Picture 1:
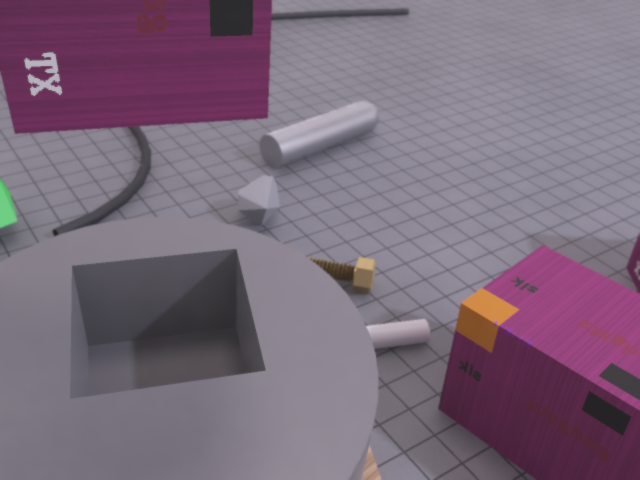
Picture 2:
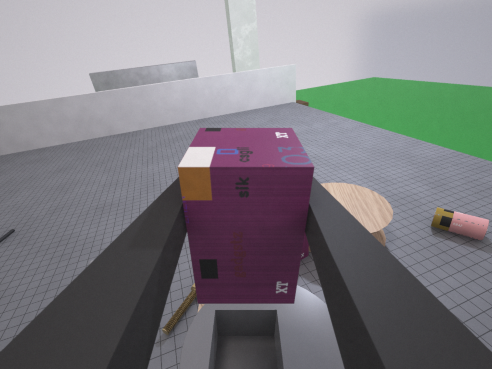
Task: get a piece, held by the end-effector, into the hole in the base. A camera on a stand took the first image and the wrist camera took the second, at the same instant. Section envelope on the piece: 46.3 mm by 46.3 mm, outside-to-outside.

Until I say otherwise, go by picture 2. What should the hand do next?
It's lined up and straight, so guide it straight in.
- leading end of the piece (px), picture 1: [139, 68]
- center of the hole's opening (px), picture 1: [163, 315]
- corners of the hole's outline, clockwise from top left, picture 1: [71, 265], [236, 248], [265, 370], [70, 398]
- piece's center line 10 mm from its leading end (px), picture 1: [134, 22]
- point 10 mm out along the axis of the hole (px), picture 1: [160, 289]
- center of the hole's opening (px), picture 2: [246, 341]
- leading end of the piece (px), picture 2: [245, 266]
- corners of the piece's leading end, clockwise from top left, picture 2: [210, 238], [281, 238], [294, 303], [197, 303]
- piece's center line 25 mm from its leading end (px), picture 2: [245, 231]
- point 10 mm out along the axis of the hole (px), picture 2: [246, 333]
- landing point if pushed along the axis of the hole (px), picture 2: [246, 342]
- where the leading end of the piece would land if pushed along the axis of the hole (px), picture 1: [162, 315]
